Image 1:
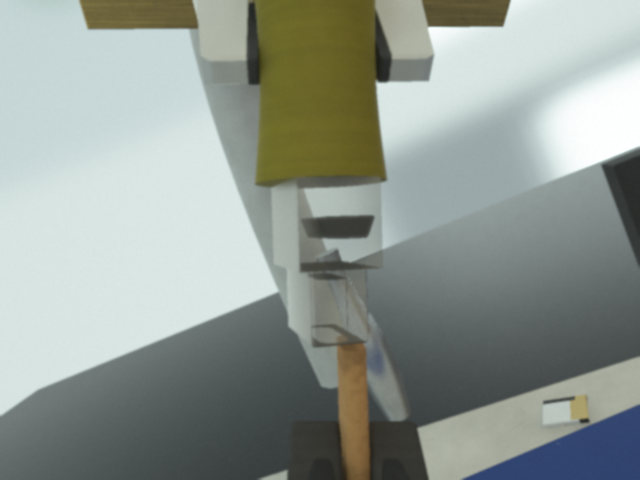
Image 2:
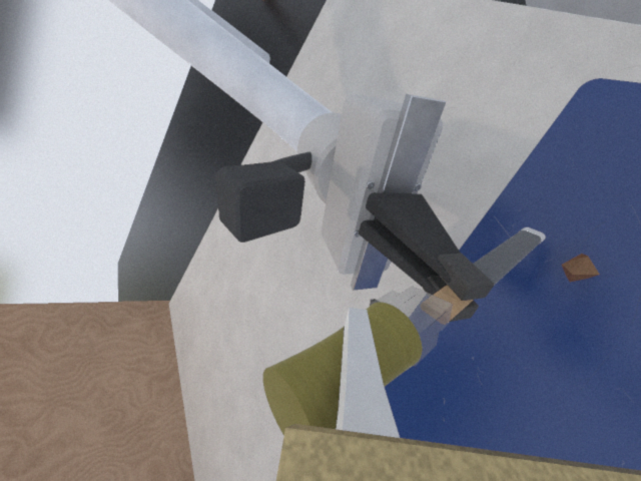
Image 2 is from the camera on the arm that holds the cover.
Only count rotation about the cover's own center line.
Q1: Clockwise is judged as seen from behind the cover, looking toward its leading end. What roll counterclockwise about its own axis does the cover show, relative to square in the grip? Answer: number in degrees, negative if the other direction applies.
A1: 11
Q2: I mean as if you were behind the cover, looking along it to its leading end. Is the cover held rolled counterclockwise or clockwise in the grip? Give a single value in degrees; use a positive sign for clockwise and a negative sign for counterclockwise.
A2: -11
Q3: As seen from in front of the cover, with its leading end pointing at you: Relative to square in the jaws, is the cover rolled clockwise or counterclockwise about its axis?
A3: clockwise
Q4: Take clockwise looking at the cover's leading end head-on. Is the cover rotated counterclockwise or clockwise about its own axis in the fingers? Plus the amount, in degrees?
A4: clockwise, 11°
